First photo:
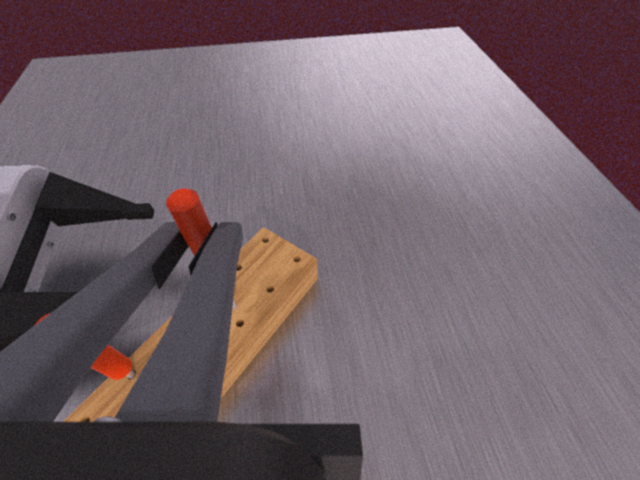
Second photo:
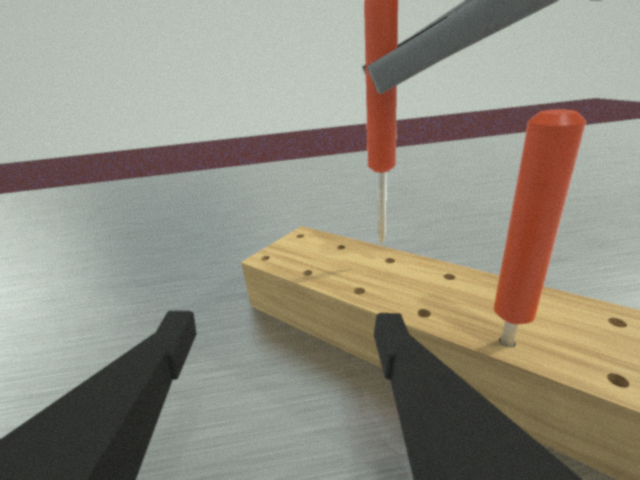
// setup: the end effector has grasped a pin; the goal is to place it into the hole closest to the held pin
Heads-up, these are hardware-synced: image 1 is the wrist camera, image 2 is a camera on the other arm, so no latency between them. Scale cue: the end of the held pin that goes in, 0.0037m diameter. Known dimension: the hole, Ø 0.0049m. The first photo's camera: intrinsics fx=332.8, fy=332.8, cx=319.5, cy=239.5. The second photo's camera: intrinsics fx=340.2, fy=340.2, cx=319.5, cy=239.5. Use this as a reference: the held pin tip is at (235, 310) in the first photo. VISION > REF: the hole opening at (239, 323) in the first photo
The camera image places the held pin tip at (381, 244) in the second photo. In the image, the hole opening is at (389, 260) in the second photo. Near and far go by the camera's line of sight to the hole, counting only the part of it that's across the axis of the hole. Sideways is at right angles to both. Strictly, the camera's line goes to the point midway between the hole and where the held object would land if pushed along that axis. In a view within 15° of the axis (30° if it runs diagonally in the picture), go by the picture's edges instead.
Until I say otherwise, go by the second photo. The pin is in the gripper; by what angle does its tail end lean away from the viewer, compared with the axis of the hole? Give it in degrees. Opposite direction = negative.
0

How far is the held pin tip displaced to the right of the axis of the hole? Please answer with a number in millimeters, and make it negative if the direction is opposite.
-4

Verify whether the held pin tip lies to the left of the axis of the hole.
yes
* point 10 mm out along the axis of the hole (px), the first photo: (236, 316)
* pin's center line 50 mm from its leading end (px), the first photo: (212, 263)
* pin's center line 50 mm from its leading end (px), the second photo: (381, 129)
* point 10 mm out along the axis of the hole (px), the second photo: (389, 241)
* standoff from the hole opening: 9 mm
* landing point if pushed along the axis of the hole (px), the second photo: (381, 262)
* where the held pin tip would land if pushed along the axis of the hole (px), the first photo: (238, 317)
